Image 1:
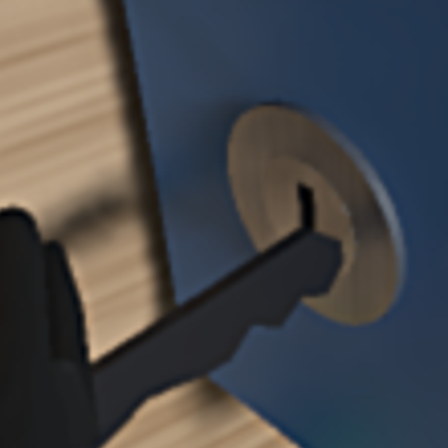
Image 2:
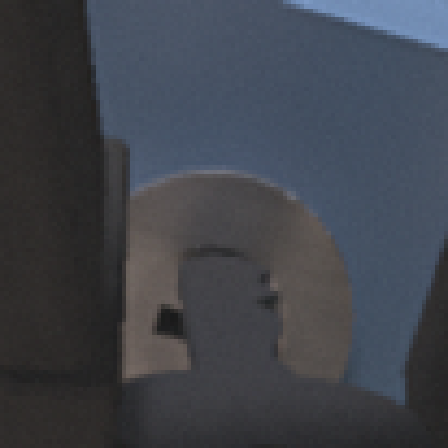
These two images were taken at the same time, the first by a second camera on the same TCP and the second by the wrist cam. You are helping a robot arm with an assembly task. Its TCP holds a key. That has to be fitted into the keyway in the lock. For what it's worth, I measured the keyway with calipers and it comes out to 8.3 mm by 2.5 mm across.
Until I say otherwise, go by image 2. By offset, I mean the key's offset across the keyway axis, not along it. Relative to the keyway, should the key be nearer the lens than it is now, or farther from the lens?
Farther
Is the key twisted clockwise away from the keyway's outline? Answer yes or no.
No
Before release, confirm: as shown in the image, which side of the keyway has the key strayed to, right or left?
Right
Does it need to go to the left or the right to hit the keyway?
left
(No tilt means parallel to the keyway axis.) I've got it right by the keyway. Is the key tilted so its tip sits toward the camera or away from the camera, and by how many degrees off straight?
Tip away from the camera, 2.0°
